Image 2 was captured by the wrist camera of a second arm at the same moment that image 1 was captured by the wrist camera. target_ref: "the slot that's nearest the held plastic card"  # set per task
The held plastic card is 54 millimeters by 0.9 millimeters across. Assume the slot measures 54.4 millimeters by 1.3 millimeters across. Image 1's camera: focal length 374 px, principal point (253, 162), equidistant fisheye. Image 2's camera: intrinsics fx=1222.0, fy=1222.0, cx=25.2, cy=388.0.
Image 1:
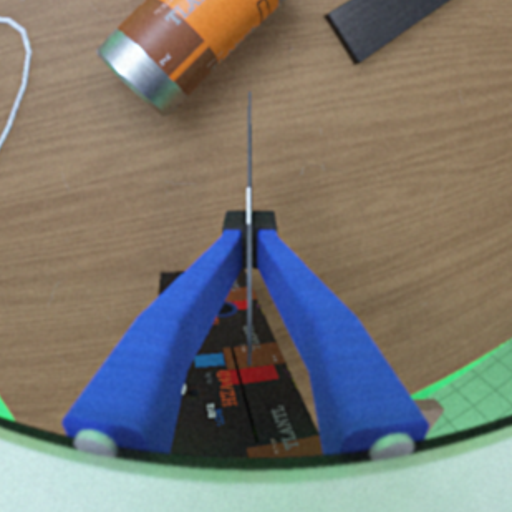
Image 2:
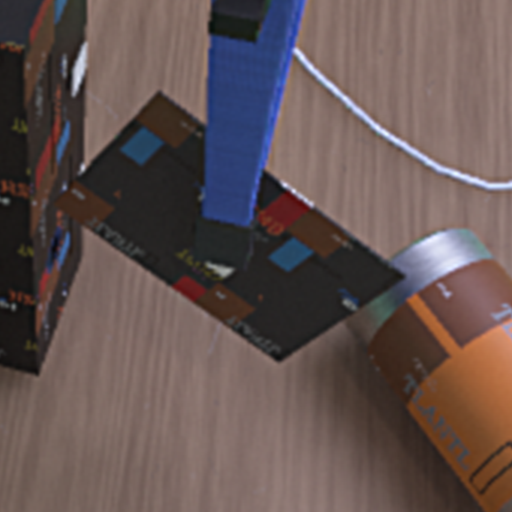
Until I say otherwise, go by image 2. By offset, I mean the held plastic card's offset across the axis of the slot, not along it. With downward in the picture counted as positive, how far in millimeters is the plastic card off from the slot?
+4 mm
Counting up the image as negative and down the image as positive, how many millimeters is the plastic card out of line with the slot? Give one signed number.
+4 mm
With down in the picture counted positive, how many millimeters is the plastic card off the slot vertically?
4 mm
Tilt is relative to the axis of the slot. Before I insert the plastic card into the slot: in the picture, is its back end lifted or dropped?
Dropped
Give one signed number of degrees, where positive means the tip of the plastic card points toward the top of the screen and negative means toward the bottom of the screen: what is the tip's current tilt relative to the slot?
22
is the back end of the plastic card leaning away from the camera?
yes
